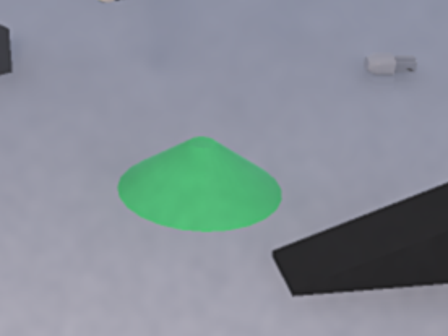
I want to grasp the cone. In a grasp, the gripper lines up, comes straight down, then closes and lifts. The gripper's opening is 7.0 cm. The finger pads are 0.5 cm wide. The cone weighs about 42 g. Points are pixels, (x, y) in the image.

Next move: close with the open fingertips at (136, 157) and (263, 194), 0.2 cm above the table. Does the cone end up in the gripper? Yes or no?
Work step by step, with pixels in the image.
Way in: a finger hits the cone at (263, 190).
Answer: No
